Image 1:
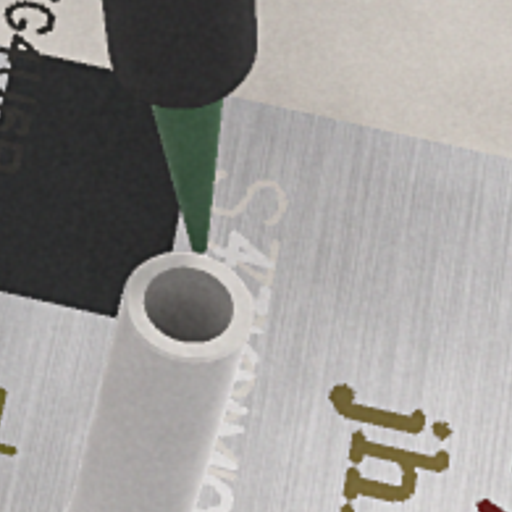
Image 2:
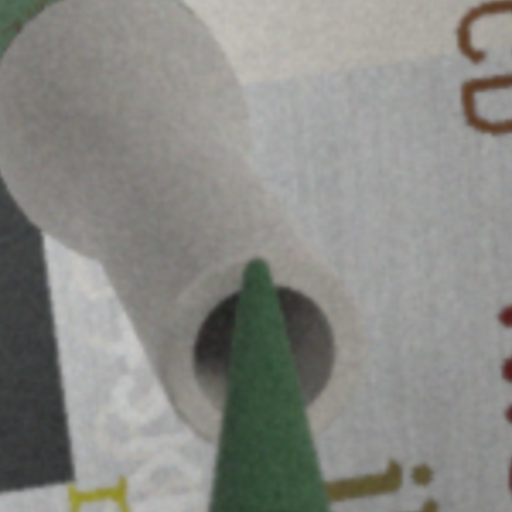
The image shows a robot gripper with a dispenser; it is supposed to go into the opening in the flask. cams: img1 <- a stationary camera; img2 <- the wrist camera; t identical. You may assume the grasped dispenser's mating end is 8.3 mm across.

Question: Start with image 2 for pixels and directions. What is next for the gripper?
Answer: Tilt the dispenser's rear end 8 degrees right and 11 degrees up in the image, pivoting on its tip. Move the dispenser 1 mm right and 6 mm down in the image. Then push it straight in.
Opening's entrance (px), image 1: (188, 304)
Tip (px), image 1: (199, 246)
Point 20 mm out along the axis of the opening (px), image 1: (220, 192)
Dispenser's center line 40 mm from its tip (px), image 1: (183, 55)
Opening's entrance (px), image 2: (264, 355)
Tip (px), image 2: (256, 270)
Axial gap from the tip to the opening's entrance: 2 mm
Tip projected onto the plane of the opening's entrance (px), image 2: (251, 262)
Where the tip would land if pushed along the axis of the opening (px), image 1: (196, 256)
